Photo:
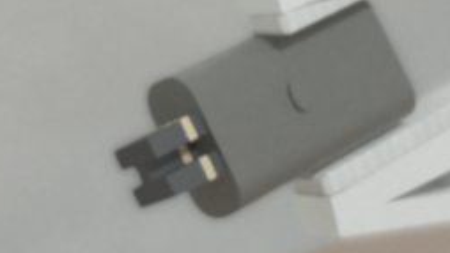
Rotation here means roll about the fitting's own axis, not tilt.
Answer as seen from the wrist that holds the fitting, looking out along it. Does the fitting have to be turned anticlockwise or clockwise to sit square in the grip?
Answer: anticlockwise
